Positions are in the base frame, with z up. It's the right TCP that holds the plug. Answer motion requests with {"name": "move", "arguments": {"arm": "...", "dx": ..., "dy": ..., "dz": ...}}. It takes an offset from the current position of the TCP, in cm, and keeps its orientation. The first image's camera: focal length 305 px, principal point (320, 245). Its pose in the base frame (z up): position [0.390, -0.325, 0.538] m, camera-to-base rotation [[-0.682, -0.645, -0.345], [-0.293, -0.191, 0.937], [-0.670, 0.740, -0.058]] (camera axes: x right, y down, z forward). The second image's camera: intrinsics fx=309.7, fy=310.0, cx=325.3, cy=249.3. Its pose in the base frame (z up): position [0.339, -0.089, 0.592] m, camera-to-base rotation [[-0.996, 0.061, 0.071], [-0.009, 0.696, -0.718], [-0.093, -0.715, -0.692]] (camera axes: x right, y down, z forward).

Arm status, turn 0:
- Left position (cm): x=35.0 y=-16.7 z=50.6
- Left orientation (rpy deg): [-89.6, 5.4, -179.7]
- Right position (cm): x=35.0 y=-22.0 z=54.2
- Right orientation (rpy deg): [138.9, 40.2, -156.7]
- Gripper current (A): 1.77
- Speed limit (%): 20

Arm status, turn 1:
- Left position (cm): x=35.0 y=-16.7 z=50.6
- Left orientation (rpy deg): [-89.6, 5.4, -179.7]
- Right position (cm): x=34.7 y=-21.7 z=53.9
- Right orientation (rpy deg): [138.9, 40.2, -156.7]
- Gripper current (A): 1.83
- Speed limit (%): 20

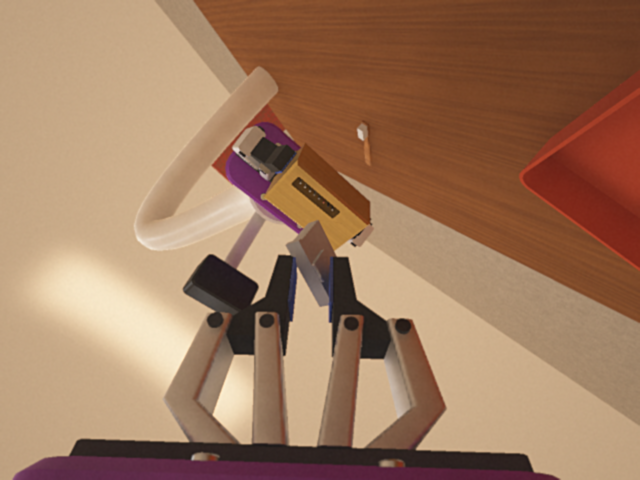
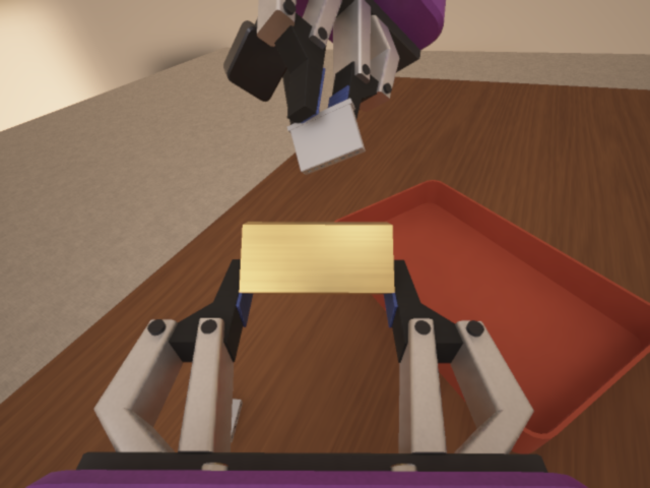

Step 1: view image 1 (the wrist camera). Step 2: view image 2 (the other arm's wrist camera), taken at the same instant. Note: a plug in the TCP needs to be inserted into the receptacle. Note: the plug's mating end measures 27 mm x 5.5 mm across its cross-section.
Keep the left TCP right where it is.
{"name": "move", "arguments": {"arm": "left", "dx": 0.0, "dy": 0.0, "dz": 0.0}}
